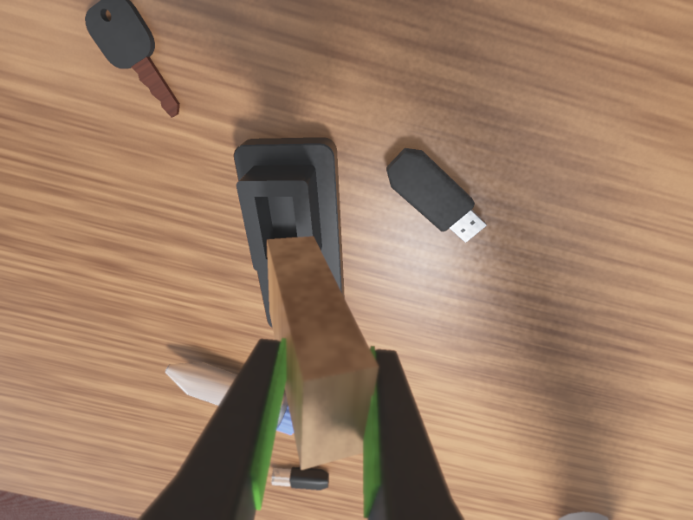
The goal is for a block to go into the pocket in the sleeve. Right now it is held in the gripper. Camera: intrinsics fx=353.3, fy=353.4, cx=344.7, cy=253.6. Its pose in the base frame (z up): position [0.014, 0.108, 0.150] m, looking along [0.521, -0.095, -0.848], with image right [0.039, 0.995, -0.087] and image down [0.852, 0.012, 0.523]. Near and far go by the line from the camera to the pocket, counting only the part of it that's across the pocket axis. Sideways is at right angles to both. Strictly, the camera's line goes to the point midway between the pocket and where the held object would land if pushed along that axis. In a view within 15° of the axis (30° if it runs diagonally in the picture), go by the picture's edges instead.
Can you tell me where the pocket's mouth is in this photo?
(278, 229)

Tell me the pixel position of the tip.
(290, 275)

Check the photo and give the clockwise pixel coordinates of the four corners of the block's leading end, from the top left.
(266, 239), (313, 236), (311, 306), (269, 312)

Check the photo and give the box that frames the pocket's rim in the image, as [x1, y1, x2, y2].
[254, 196, 300, 259]

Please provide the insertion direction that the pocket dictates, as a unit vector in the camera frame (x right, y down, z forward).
[0.09, -0.52, 0.85]

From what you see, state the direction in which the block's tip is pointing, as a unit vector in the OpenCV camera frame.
[-0.30, -0.50, 0.81]

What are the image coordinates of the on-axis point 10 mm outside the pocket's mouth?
(271, 242)

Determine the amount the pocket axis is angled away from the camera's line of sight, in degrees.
32

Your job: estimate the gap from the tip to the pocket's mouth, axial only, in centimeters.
3.07

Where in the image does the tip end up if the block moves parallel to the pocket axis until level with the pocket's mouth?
(307, 230)

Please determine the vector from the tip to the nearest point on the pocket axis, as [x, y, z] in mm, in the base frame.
[-0.1, -11.7, 0.0]

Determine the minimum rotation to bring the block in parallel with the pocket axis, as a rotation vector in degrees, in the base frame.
[22, -1, 0]

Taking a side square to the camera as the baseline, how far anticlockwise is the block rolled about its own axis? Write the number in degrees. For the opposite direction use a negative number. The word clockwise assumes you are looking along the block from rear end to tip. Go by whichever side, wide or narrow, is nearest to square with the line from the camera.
-14

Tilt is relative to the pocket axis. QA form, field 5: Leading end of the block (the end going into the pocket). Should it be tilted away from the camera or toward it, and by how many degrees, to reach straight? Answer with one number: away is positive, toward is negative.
-10°

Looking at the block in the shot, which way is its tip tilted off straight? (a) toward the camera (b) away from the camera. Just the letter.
b

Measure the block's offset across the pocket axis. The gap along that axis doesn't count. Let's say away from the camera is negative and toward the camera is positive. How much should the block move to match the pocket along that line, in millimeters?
-5.4 mm

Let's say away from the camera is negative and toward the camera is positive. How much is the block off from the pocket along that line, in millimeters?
+5.4 mm

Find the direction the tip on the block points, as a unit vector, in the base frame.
[-0.01, -0.38, -0.92]

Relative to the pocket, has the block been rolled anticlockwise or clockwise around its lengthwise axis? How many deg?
7° clockwise

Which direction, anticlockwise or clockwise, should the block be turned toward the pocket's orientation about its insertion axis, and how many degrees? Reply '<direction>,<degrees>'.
anticlockwise,7
